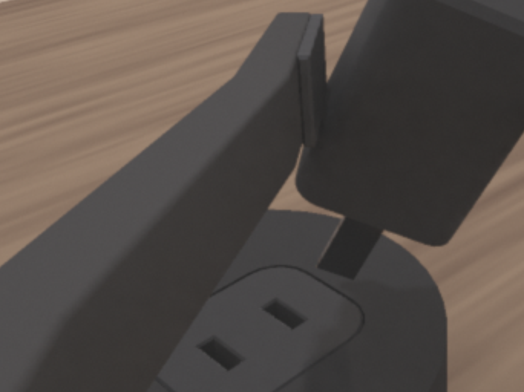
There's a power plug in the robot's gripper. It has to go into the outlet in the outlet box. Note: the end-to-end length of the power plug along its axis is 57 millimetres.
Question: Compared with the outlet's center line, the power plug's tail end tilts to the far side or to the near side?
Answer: Near side
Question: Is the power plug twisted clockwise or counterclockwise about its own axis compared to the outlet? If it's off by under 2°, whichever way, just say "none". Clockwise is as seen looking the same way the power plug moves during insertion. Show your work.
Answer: Across its lower end, its midline runs from (322, 236) to (357, 248)
Matched to the outlet, that would run from (328, 228) to (351, 256)
So it's rolled about 42° counterclockwise
=> Counterclockwise
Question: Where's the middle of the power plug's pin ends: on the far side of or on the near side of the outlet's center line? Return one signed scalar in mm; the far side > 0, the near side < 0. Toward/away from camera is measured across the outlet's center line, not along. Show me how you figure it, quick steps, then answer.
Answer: Lower end at (340, 242), outlet at (253, 332)
Gap along the axis ≈ 11.4 mm
Pushed straight in, it lands at (342, 298)
Its miss has a component of 22.9 px to the far side
Scale that way ≈ 3.9 px/mm
Offset = 22.9 / 3.9 = 5.9 mm
=> +5.9
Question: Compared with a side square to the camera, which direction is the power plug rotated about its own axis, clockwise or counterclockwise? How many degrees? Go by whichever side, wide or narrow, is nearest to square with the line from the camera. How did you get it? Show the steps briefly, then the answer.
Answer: Across its lower end, its midline runs from (322, 236) to (357, 248)
Square to the camera, that would run from (323, 232) to (356, 251)
So it's rolled about 15° counterclockwise
=> Counterclockwise, 15°
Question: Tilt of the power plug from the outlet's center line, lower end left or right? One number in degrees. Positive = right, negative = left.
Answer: -22
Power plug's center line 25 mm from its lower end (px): (400, 138)
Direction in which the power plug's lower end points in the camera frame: [-0.42, 0.73, 0.54]
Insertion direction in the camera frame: [0.00, 0.92, 0.40]
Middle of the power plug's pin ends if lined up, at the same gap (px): (247, 274)
